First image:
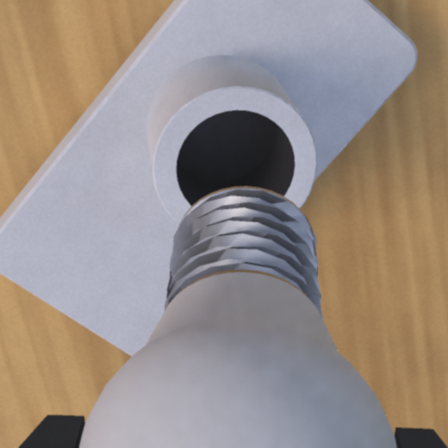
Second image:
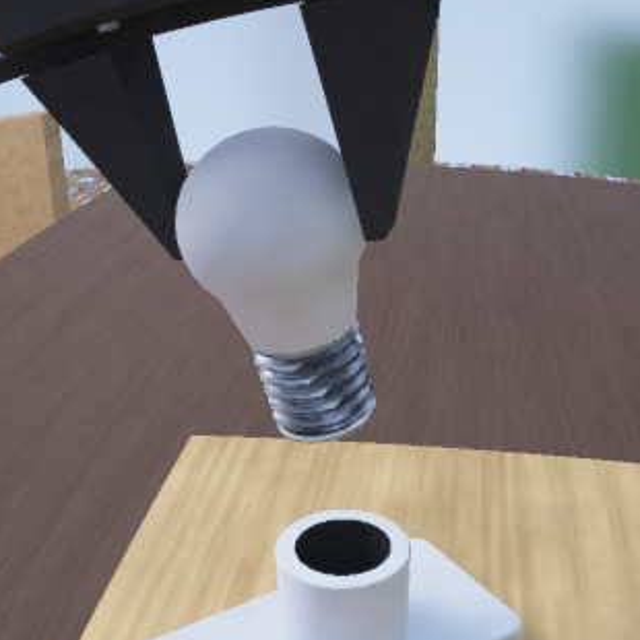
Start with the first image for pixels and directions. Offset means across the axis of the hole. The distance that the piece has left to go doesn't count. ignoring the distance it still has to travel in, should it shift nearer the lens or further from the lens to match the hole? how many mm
further from the lens, 1.5 mm

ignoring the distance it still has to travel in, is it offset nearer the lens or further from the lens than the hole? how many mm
nearer the lens, 1.5 mm

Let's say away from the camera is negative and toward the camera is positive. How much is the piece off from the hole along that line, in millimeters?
+1.5 mm

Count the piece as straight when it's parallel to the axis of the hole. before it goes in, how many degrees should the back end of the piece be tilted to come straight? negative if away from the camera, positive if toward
+6°

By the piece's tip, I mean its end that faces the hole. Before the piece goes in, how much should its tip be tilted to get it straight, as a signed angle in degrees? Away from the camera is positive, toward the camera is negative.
+6°

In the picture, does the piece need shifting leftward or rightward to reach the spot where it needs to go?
It needs shifting rightward.

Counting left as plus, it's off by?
3.5 mm

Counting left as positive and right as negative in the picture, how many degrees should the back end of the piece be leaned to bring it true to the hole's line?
-12°
